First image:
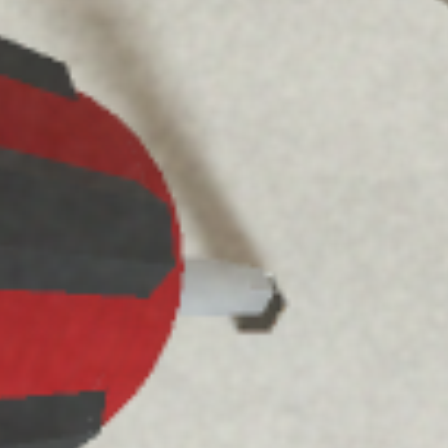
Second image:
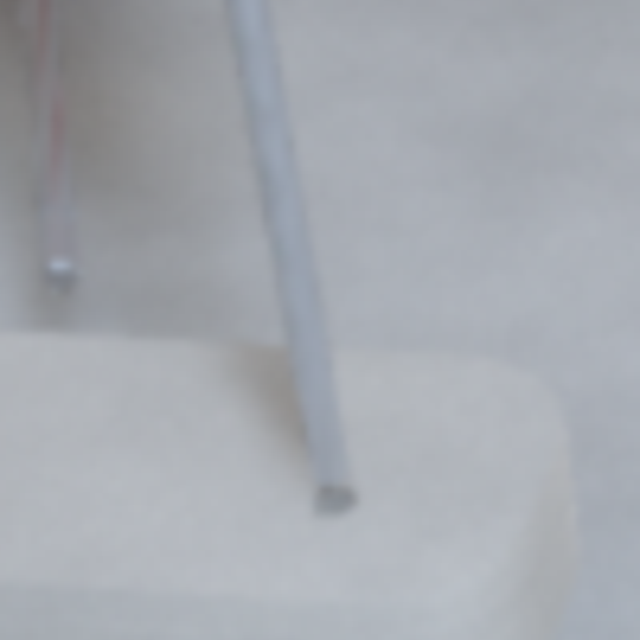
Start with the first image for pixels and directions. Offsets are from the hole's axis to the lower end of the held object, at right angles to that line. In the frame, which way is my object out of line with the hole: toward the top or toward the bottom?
top
